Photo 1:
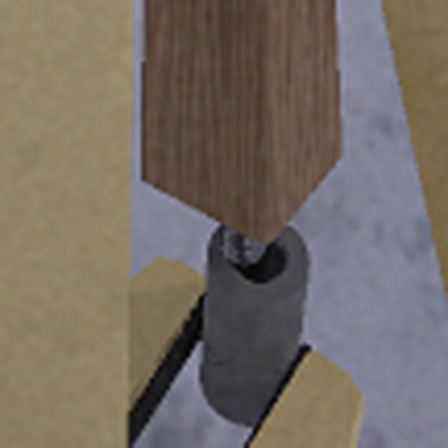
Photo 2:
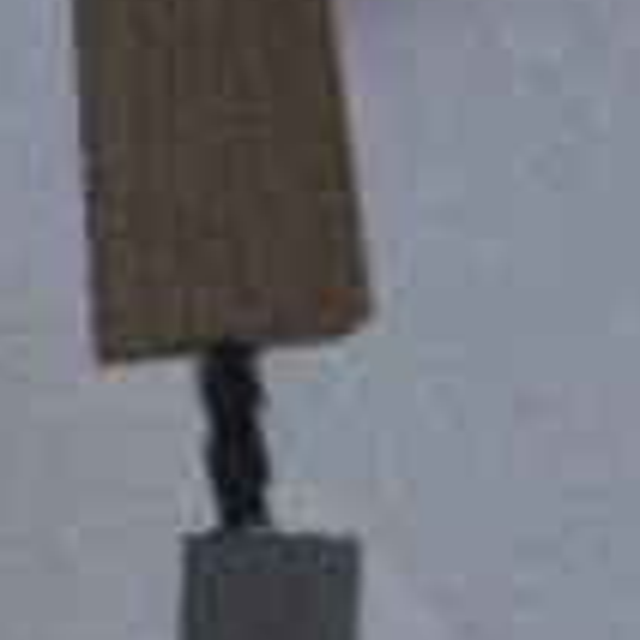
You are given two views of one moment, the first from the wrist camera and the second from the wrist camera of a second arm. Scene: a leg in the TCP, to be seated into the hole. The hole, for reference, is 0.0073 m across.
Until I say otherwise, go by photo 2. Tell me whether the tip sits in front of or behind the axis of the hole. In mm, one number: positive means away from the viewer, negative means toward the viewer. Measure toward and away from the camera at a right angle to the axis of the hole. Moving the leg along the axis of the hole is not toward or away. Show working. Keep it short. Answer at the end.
Photo 2: tip at (244, 530), hole at (271, 537)
Photo 1: tip at (243, 248), hole at (258, 256)
Let g be the gap along the axis, d the offset away from photo 2's camera, and s the offset to the right in photo 2
s ≈ -2.1 mm
In photo 2 it looks 0.4 mm out along the axis: 1.0 g + 0.07 d = 0.4
In photo 1 it looks 0.7 mm out along the axis: 0.61 g + 0.67 d - 0.42 s = 0.7
Solving: g = 0.4 mm, d = -0.7 mm
Answer: -0.7
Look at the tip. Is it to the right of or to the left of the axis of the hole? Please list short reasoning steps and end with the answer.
Tip at (244, 530), hole at (271, 537)
Gap along the axis ≈ 0.5 mm
Pushed straight in, it lands at (244, 537)
Its miss has a component of 26.8 px to the left
Scale that way ≈ 13.03 px/mm
Offset = 26.8 / 13.03 = 2.1 mm
Answer: Left
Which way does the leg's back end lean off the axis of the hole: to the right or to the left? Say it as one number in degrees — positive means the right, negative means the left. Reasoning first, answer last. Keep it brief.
Tip at (244, 530)
30 mm back along its center line: (206, 136)
If it were straight, that would be at (253, 129)
The difference has a component of 47.6 px to the left
At about 13.43 px/mm, that's 47.6 / 13.43 = 3.5 mm
Its back end leans asin(3.5 / 30) = 7° that way, so its tip points to the right
Answer: -7
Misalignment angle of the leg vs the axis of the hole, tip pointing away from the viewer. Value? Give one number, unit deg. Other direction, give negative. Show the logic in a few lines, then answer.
If it were straight, the leg would be seen about 86° from end-on
It's seen about 89° from end-on
Its back end leans 89 - 86 = 3° away from the viewer, so its tip points toward the viewer
Answer: -3
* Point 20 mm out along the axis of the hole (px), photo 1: (268, 152)
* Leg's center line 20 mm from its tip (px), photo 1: (241, 131)
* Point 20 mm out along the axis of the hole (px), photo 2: (277, 274)
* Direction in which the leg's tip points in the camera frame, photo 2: [0.10, 0.99, 0.09]
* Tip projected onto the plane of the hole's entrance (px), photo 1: (243, 250)
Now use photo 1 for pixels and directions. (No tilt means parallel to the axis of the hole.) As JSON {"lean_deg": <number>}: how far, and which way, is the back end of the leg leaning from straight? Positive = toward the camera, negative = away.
{"lean_deg": -6}
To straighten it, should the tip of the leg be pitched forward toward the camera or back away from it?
The tip should be pitched back away from the camera.
